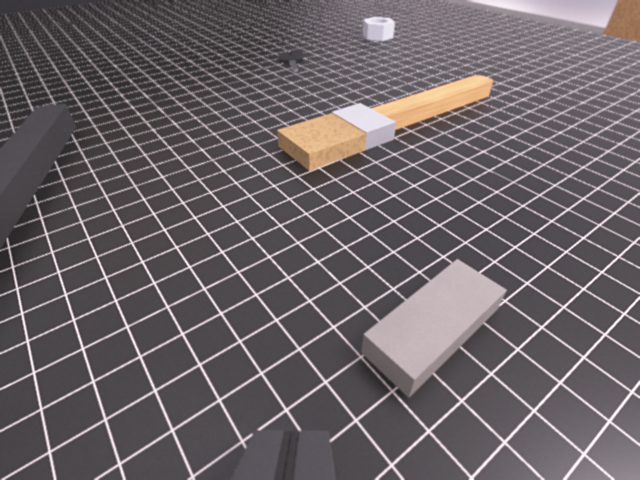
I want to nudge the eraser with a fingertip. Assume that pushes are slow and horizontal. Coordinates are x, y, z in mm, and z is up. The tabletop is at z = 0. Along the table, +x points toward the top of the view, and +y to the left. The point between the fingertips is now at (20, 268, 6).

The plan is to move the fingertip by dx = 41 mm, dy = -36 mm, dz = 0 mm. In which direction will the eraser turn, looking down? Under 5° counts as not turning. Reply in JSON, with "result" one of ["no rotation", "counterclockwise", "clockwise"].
{"result": "clockwise"}
